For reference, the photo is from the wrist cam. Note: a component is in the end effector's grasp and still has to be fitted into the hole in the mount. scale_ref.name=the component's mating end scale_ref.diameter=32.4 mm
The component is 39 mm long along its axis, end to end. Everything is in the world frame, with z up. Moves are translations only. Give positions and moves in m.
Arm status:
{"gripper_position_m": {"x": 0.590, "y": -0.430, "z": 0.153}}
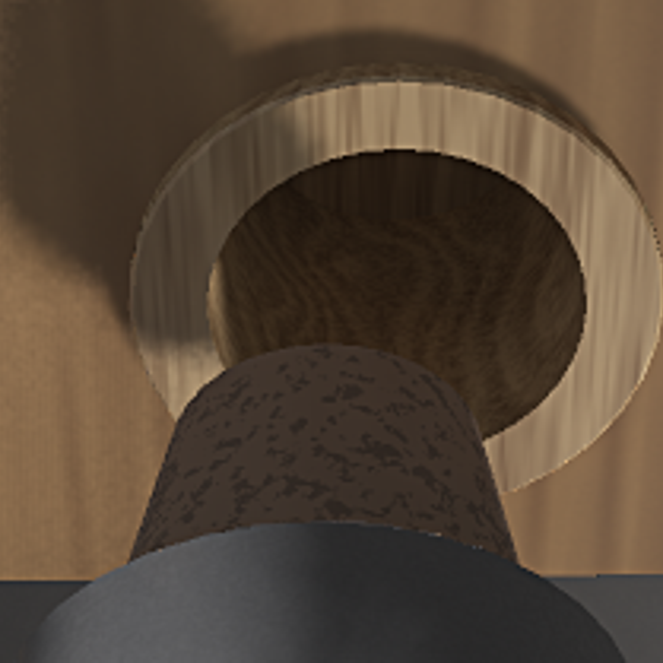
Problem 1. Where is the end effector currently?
{"x": 0.590, "y": -0.430, "z": 0.153}
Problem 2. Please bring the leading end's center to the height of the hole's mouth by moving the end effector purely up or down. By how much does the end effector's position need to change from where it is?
{"x": 0.000, "y": 0.000, "z": -0.011}
